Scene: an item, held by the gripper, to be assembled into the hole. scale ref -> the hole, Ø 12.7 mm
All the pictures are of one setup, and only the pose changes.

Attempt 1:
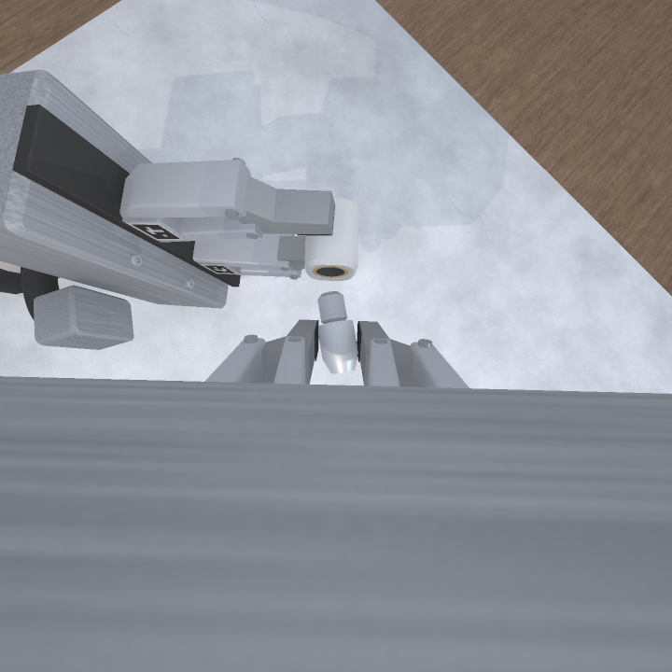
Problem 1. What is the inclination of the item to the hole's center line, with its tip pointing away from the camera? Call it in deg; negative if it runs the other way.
-0.7
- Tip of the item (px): (329, 293)
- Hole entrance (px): (330, 272)
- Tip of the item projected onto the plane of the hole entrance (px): (330, 274)

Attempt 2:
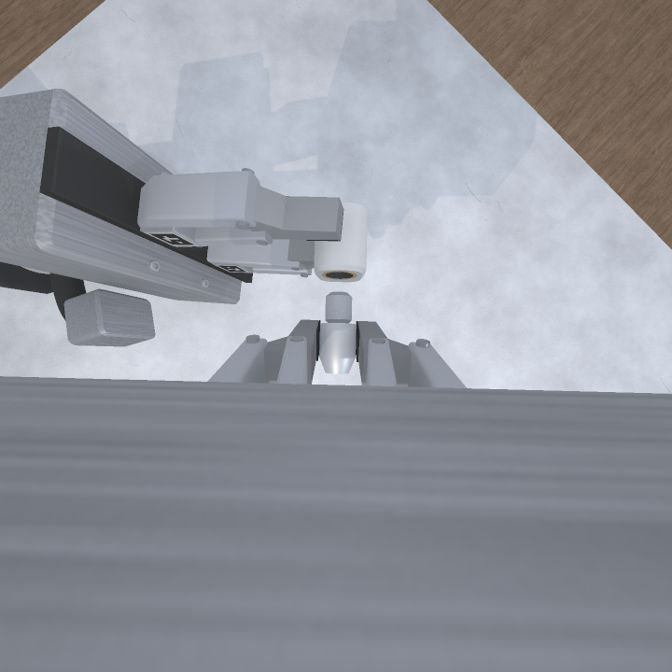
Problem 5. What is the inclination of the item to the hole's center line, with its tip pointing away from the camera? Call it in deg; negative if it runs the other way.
0.0
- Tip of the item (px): (339, 293)
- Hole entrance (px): (339, 275)
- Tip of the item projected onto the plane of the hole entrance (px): (339, 275)

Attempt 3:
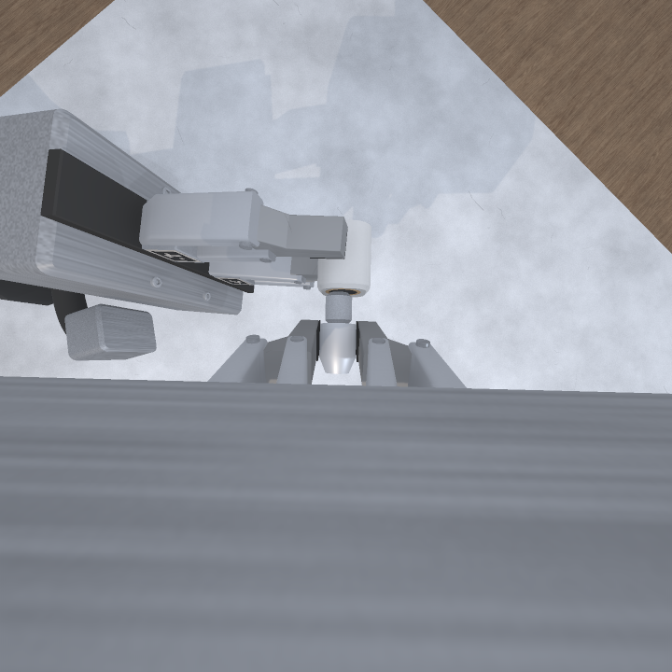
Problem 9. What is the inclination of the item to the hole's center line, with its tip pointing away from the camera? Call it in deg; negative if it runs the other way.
0.0
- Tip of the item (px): (339, 293)
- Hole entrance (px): (343, 292)
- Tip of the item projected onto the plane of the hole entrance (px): (339, 292)

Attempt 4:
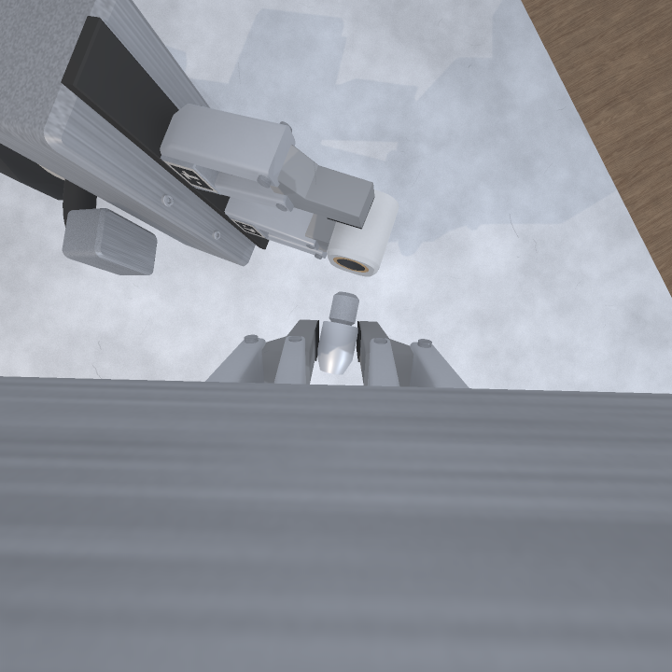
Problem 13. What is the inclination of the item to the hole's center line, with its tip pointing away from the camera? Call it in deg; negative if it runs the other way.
0.3
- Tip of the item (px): (347, 294)
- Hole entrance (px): (350, 265)
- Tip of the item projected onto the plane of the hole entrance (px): (355, 270)

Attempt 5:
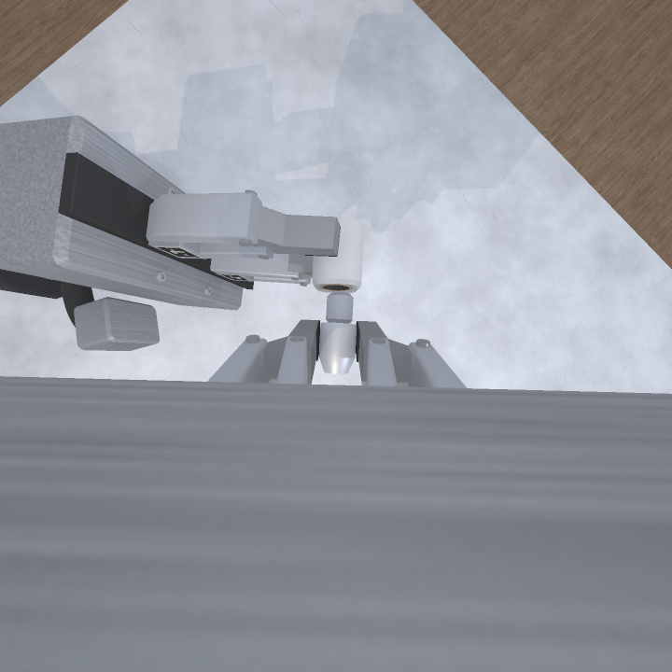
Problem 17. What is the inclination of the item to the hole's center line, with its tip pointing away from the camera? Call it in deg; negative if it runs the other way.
0.1
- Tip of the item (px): (340, 293)
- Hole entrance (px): (336, 287)
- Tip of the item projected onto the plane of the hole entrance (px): (340, 284)
